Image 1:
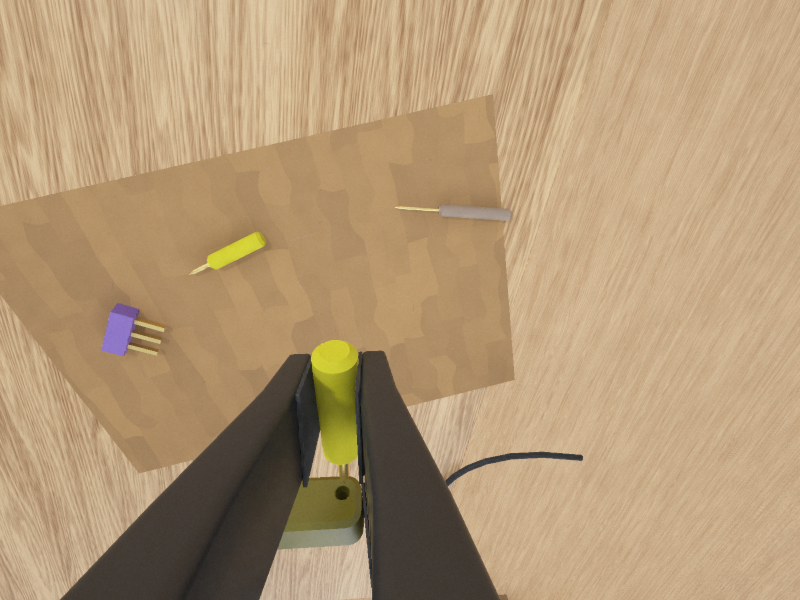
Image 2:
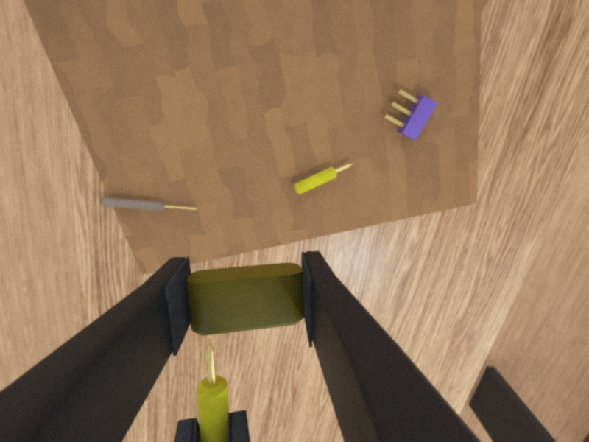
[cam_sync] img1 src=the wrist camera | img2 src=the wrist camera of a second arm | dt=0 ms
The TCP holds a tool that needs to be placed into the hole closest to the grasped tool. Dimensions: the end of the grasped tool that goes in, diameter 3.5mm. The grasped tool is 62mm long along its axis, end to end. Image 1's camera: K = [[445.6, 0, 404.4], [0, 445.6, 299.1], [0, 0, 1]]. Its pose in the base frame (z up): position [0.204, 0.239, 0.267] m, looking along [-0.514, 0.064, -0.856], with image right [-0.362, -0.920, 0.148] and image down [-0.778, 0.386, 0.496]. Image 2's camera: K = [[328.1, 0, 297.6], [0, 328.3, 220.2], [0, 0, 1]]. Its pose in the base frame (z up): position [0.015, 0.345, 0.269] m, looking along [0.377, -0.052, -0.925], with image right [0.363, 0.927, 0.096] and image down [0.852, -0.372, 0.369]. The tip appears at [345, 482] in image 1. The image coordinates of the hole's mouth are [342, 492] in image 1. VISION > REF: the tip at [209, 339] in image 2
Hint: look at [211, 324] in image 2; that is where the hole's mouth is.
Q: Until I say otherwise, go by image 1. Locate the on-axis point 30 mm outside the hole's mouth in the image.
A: [334, 451]
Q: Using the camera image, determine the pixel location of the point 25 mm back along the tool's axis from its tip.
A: [341, 438]
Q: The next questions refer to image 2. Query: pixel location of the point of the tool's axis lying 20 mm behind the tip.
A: [212, 384]
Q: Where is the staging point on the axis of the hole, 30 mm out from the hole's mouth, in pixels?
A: [217, 398]
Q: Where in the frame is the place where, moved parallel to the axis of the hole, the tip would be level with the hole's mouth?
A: [207, 323]
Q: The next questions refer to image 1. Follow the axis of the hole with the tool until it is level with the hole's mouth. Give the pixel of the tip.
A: [346, 490]
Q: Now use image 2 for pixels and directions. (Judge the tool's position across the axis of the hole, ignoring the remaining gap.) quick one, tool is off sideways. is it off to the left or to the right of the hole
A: to the left
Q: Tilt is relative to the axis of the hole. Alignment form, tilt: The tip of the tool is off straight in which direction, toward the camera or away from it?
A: The tip is off straight by 7° toward the camera.
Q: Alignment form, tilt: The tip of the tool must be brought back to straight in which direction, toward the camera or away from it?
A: The tip must be brought back 7° away from the camera.
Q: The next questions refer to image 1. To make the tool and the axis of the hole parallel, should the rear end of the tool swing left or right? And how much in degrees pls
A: 3 deg left
